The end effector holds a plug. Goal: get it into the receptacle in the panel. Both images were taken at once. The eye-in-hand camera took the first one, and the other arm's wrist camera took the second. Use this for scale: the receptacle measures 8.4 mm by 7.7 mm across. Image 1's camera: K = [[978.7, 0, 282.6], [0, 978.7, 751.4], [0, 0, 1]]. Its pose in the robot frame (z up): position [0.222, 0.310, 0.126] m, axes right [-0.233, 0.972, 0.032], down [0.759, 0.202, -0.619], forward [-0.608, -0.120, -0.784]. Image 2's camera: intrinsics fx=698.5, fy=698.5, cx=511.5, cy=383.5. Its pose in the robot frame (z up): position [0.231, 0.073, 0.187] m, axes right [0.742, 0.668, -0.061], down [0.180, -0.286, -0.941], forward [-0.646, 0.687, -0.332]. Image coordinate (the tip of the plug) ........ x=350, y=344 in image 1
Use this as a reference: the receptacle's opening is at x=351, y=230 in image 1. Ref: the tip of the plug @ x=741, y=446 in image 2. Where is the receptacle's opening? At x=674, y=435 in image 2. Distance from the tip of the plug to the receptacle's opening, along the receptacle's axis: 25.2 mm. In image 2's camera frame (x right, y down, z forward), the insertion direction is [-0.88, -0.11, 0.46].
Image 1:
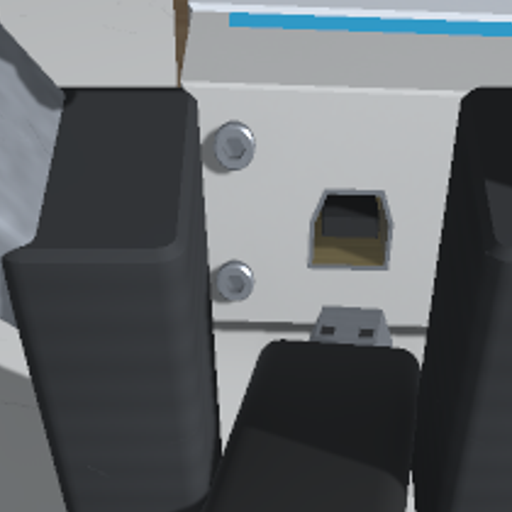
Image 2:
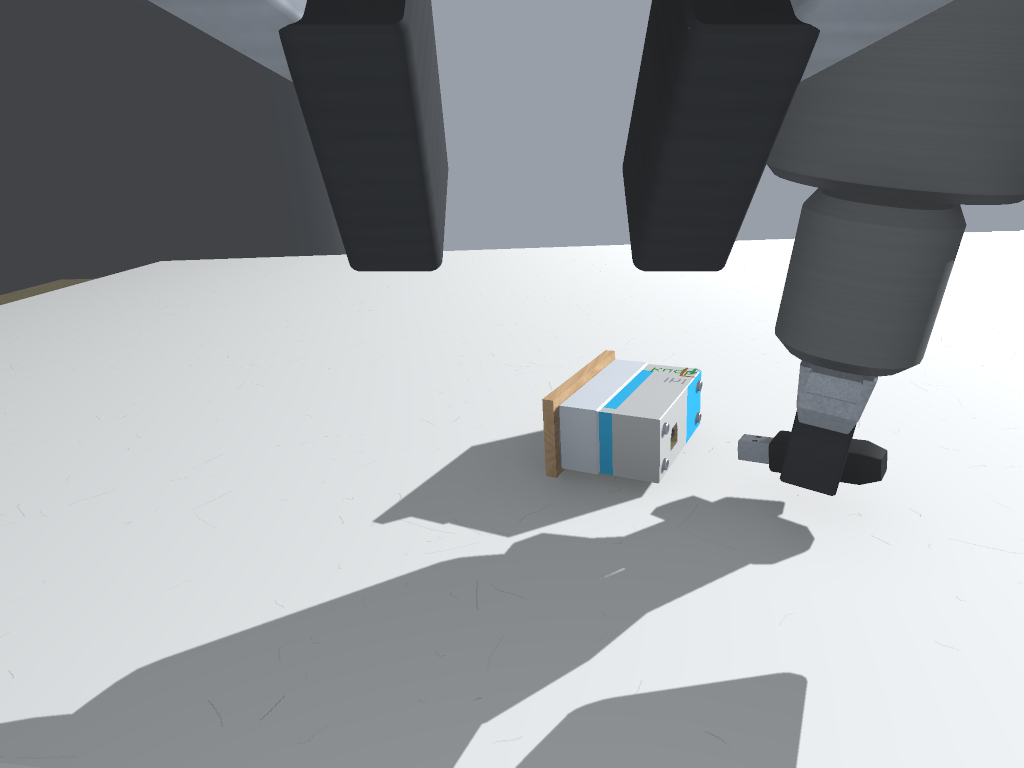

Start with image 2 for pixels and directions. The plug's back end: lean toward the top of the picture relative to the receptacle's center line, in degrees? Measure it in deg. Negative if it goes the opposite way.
1

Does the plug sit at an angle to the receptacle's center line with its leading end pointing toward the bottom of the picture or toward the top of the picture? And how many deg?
1° down

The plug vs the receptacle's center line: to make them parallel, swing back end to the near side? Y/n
No

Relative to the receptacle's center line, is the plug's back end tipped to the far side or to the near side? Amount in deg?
10° to the near side

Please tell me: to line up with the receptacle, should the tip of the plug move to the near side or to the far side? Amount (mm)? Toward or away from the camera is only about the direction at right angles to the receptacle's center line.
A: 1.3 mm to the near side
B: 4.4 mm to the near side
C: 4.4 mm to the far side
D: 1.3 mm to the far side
D

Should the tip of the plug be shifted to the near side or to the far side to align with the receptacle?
Far side
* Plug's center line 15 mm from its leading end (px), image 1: x=333, y=419
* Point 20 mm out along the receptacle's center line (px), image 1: x=360, y=320
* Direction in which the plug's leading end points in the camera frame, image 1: [0.15, -0.72, 0.68]
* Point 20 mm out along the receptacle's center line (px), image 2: x=727, y=443
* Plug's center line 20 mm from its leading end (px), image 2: x=798, y=453
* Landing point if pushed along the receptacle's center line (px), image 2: x=673, y=436
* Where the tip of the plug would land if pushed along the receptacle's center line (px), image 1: x=340, y=227

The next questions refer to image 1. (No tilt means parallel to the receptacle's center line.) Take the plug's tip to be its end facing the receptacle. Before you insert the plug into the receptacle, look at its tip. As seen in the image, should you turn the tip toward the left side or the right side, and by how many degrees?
The left side, 8 degrees
